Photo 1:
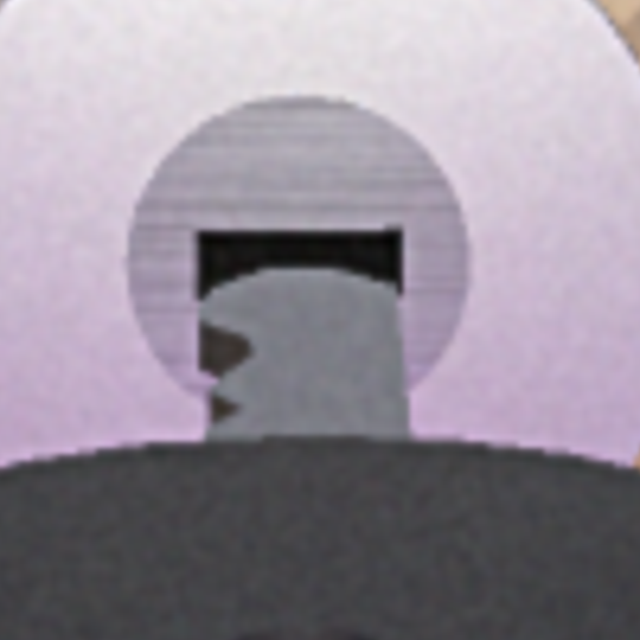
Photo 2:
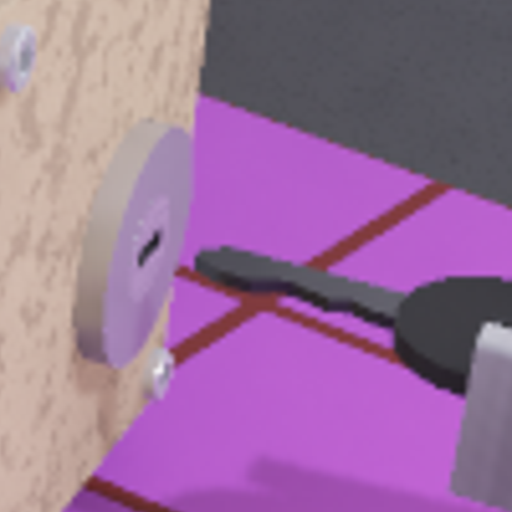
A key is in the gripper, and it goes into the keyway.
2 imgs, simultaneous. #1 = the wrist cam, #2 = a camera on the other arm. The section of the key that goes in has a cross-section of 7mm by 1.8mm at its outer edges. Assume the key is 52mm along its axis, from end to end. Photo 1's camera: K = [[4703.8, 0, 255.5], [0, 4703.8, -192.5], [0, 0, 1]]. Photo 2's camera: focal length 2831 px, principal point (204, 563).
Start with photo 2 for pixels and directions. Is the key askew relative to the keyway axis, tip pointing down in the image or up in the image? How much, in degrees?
0 degrees

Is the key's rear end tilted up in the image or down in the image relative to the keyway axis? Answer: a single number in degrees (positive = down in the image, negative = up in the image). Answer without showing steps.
0

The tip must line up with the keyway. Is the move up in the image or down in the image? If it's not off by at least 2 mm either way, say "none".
none
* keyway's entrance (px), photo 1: (298, 263)
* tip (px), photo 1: (298, 293)
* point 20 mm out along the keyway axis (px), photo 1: (300, 399)
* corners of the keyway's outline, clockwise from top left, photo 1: (194, 230), (401, 228), (402, 296), (195, 299)
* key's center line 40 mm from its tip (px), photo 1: (302, 625)
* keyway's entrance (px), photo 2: (149, 247)
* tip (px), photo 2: (197, 258)
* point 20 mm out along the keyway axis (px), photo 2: (308, 290)
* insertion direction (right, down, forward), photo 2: [-0.94, -0.27, 0.22]
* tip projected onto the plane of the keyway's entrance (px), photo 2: (149, 245)
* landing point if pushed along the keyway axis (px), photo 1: (298, 255)
